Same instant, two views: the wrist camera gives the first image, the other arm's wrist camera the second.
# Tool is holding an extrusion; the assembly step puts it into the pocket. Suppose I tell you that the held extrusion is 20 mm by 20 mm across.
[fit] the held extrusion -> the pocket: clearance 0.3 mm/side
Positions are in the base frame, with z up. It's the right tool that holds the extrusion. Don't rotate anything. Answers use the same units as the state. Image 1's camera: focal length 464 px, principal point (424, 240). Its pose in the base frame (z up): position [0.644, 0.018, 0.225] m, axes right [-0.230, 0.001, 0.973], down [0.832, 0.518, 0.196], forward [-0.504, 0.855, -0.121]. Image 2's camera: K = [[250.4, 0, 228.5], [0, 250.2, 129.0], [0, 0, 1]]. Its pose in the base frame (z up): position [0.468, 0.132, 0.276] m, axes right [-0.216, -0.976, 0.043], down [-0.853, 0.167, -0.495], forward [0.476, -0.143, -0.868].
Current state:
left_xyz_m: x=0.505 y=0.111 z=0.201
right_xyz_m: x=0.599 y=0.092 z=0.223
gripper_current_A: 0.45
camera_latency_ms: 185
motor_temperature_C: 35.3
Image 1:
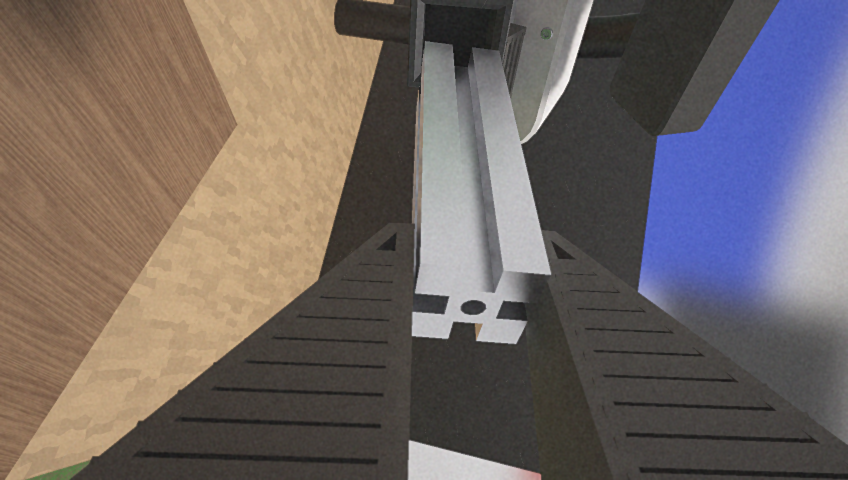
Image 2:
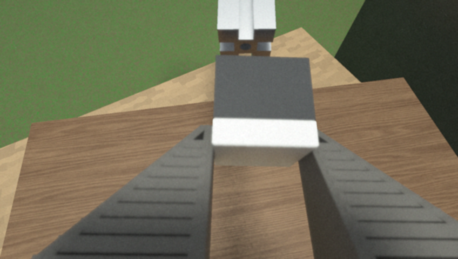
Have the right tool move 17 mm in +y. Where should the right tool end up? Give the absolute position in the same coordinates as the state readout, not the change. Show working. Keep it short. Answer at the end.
Now at x=0.599 y=0.092 z=0.223
Move by x=0.000 y=0.017 z=0.000
x: 0.599 + 0.000 = 0.599
y: 0.092 + 0.017 = 0.109
z: 0.223 + 0.000 = 0.223
=> x=0.599 y=0.109 z=0.223
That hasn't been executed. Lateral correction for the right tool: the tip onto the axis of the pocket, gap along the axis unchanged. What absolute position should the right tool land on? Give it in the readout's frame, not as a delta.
x=0.598 y=0.088 z=0.223
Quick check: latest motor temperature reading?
35.3 C
